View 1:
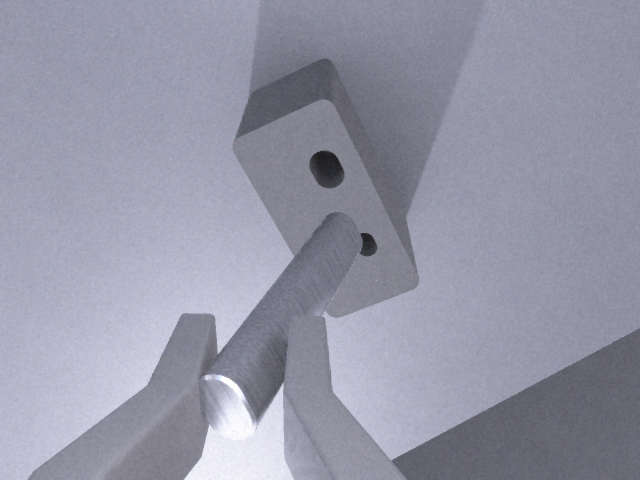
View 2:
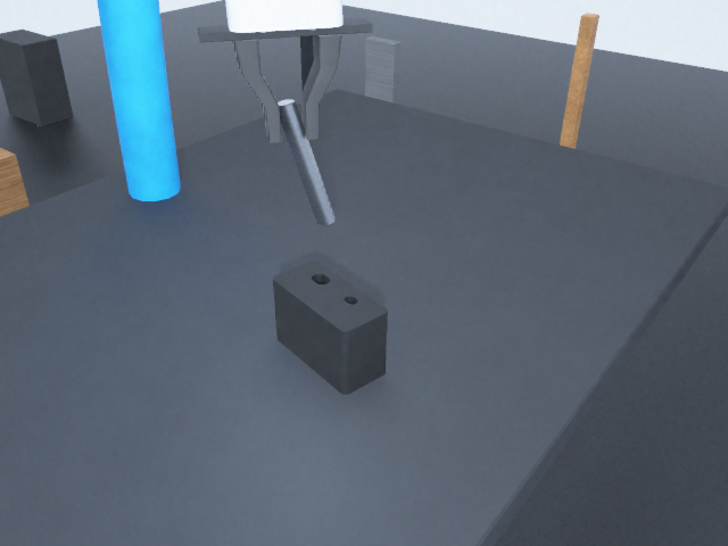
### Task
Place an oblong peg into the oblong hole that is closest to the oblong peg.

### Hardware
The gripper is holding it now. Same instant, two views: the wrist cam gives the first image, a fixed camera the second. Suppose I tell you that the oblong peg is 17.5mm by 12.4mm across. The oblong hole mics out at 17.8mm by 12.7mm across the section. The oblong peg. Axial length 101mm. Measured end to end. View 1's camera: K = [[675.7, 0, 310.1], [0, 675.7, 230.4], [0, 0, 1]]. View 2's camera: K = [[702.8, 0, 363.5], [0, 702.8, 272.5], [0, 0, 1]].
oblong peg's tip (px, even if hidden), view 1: (342, 234)
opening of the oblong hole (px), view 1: (326, 169)
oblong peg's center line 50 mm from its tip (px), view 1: (297, 300)
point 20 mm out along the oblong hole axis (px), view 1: (326, 190)
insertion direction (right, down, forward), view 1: [0.02, -0.48, 0.88]
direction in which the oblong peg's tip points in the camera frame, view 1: [0.30, -0.38, 0.88]
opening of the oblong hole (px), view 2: (320, 279)
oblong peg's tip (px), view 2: (326, 221)
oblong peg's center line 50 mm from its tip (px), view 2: (306, 165)
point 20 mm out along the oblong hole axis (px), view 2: (320, 258)
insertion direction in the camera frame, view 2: [-0.01, 0.85, 0.53]
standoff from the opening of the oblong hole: 54.2 mm
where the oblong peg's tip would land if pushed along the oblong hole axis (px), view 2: (327, 278)
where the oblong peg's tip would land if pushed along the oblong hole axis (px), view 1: (340, 171)

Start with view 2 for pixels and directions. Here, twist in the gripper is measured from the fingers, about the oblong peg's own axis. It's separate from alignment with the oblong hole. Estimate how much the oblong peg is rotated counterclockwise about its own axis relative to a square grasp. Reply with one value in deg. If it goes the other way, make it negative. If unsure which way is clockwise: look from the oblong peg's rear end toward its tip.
29

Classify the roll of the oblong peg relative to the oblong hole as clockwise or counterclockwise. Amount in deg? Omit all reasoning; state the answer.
counterclockwise, 3°

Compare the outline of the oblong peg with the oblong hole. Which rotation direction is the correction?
Clockwise

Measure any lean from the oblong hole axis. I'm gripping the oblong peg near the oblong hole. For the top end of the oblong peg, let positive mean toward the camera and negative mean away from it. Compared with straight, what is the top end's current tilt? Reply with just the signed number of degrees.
-3

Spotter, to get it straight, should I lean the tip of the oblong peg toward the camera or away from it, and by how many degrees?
Away from the camera, 3°

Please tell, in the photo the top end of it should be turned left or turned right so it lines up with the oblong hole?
right

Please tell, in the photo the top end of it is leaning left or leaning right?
left
